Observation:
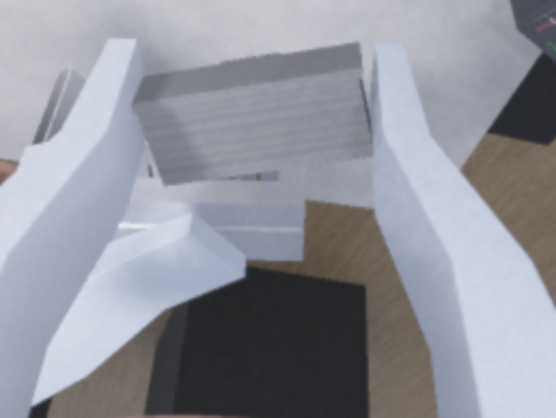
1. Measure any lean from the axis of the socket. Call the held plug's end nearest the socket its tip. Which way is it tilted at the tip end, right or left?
right
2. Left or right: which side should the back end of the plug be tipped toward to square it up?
Right
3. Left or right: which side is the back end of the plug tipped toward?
Left
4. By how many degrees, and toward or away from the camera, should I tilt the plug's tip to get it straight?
17 degrees, away from the camera.
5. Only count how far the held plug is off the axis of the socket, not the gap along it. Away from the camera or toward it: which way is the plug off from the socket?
toward
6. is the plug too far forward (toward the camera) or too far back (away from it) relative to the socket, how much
too far forward, 16 mm
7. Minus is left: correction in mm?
-16 mm
